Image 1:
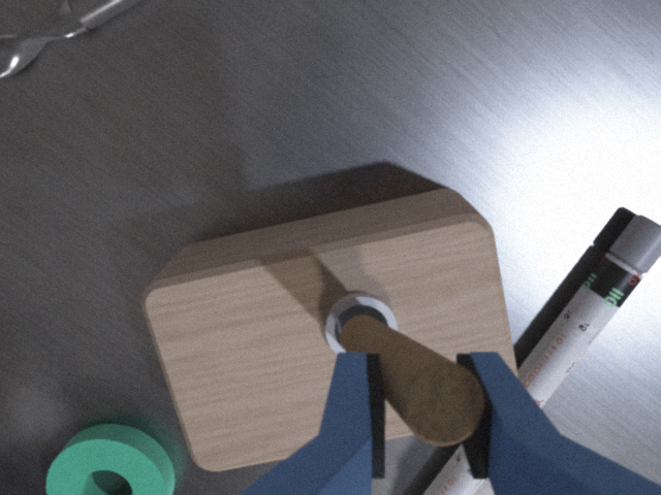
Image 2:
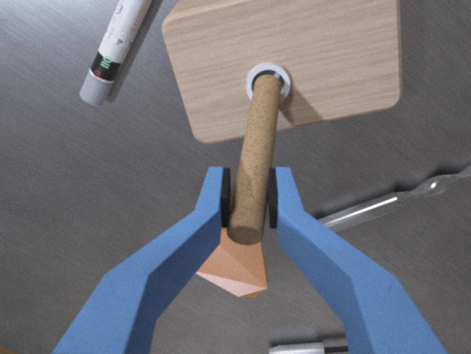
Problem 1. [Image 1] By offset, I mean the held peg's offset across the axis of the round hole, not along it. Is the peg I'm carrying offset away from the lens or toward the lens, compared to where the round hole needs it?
It's offset away from the lens.
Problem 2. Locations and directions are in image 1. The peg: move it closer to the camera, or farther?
Closer
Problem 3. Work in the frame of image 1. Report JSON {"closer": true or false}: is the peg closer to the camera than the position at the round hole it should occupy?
{"closer": false}
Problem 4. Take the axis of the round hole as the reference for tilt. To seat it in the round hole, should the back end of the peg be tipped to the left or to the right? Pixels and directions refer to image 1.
left
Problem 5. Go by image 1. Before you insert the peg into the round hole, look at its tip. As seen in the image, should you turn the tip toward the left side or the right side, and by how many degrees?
The right side, 7.9 degrees
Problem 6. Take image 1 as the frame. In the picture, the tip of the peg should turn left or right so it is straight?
right
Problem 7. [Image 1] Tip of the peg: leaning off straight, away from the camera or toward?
Away
